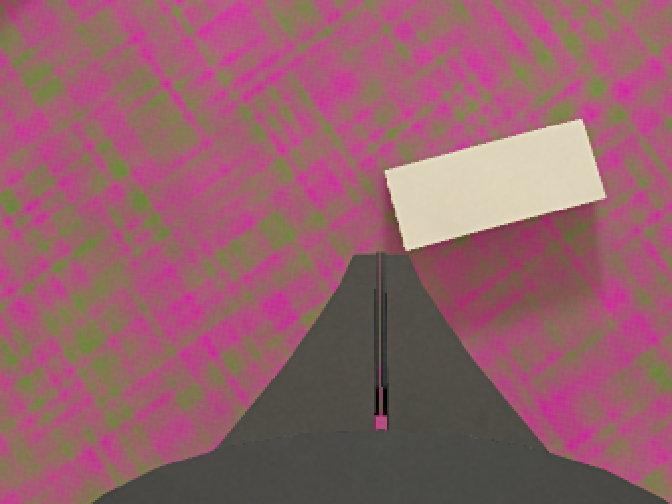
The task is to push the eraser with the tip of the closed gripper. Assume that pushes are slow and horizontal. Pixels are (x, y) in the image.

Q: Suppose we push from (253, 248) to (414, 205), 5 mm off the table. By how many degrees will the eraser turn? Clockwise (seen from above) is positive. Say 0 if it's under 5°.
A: 0
